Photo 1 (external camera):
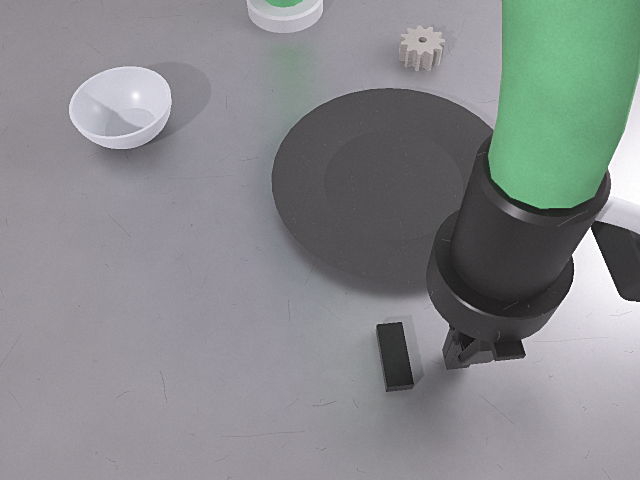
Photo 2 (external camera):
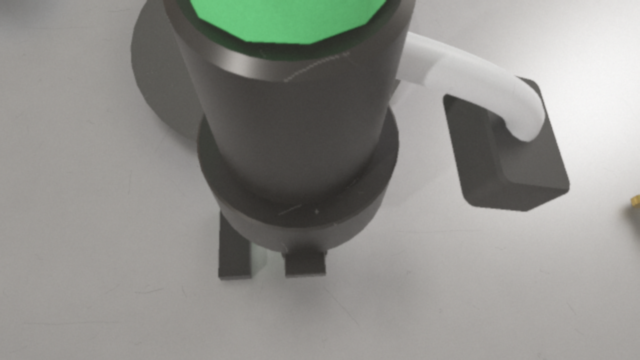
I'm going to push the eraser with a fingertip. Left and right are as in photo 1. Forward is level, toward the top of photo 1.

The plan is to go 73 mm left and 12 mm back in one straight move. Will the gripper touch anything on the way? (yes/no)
yes
